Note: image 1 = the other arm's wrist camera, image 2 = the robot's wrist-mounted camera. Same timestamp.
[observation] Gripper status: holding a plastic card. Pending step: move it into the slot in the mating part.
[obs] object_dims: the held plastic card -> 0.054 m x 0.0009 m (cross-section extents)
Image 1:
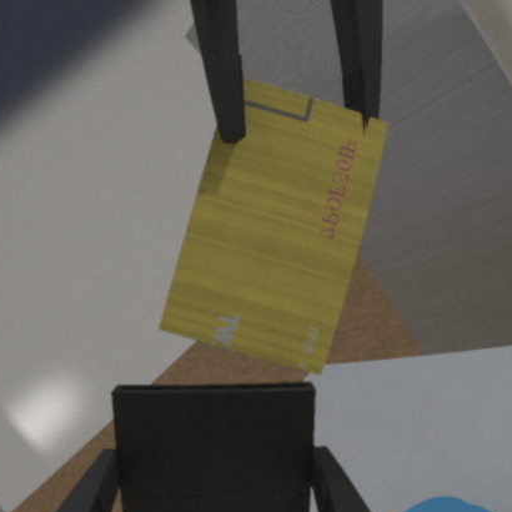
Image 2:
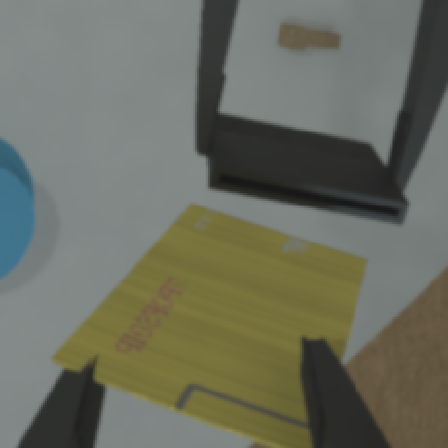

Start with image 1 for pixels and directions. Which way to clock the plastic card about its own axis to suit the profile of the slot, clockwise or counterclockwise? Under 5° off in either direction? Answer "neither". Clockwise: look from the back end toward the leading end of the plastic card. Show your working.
Across its leading end, its midline runs from [162, 330] to [316, 374]
Matched to the slot, that would run from [162, 330] to [316, 374]
So it's rolled about 0°
=> neither

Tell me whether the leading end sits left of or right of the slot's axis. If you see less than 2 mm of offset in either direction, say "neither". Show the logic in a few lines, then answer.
Leading end at [240, 352], slot at [213, 387]
Gap along the axis ≈ 8.3 mm
Pushed straight in, it lands at [241, 378]
Its miss has a component of 28.1 px right
Scale that way ≈ 3.24 px/mm
Offset = 28.1 / 3.24 = 8.7 mm
=> right

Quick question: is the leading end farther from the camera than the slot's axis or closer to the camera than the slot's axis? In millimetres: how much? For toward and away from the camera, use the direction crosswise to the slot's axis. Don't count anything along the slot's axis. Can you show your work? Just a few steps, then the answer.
Image 1: leading end at [240, 352], slot at [213, 387]
Image 2: leading end at [278, 232], slot at [311, 196]
Let g be the gap along the axis, d the offset away from image 1's camera, and s the offset to the right in image 1
s ≈ 8.7 mm
In image 1 it looks 10.6 mm out along the axis: 0.96 g + 0.29 d - 0.01 s = 10.6
In image 2 it looks 6.4 mm out along the axis: 0.41 g + 0.77 d - 0.49 s = 6.4
Solving: g = 8.3 mm, d = 9.4 mm
=> farther, 9.4 mm

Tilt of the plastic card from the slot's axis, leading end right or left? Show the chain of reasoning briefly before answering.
Leading end at [240, 352]
50 mm back along its center line: [284, 200]
If it were straight, that would be at [236, 192]
The difference has a component of 48.6 px right
At about 3.21 px/mm, that's 48.6 / 3.21 = 15.1 mm
Its back end leans asin(15.1 / 50) = 18° that way, so its leading end points left
=> left

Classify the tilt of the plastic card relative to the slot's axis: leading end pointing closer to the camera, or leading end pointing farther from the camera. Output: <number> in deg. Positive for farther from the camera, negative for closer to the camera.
-3

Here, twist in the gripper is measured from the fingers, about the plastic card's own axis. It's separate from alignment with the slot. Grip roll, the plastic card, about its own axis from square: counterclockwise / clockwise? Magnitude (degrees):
clockwise, 15°
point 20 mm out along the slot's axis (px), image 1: [211, 321]
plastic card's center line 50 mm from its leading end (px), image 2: [230, 318]
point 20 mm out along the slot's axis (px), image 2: [321, 225]
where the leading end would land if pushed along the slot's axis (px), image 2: [275, 220]
